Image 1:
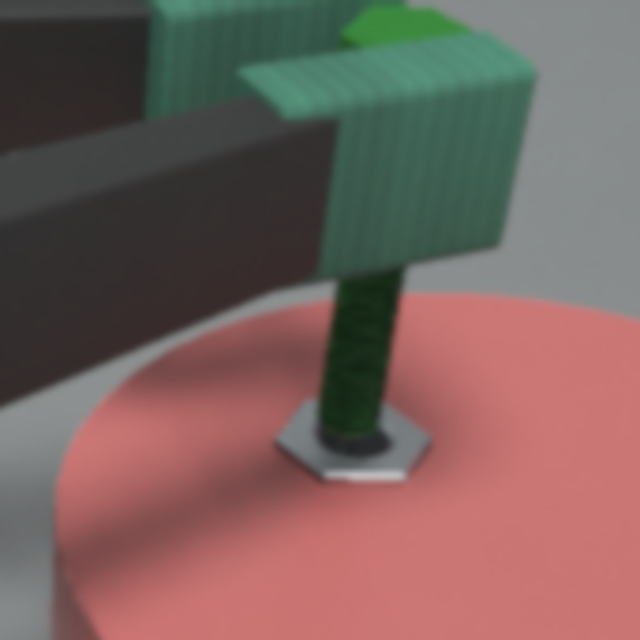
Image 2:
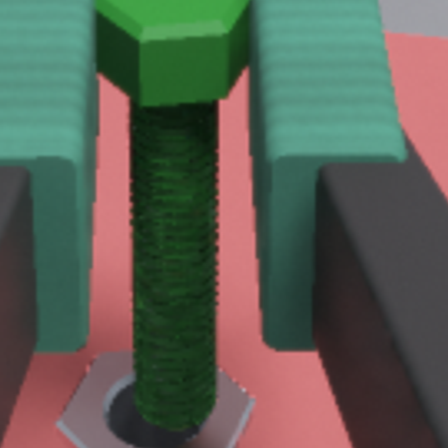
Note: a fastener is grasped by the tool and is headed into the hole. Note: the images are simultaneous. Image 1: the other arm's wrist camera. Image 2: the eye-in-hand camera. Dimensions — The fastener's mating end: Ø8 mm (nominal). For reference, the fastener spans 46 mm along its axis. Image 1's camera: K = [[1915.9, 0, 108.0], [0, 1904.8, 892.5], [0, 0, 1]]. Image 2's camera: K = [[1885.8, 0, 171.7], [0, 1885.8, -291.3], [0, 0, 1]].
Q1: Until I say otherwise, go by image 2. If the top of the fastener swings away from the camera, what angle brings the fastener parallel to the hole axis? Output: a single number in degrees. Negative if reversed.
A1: 0

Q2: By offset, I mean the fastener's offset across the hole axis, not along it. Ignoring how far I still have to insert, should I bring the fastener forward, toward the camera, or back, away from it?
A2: I should bring it back.

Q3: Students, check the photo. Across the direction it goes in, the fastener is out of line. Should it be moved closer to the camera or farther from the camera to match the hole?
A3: Farther

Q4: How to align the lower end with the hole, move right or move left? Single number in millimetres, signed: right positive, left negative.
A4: -1.9

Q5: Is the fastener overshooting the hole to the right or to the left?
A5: right
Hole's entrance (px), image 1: (354, 435)
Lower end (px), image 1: (347, 420)
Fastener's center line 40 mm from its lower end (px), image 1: (402, 84)
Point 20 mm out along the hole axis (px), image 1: (379, 283)
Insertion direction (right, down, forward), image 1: [-0.05, 0.70, 0.72]
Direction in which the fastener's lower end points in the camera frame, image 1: [-0.05, 0.70, 0.72]
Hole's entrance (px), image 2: (156, 408)
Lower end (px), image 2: (175, 399)
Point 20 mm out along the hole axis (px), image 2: (154, 244)
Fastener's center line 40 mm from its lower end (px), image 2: (173, 45)
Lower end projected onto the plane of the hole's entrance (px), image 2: (175, 430)
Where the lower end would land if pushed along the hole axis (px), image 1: (343, 447)
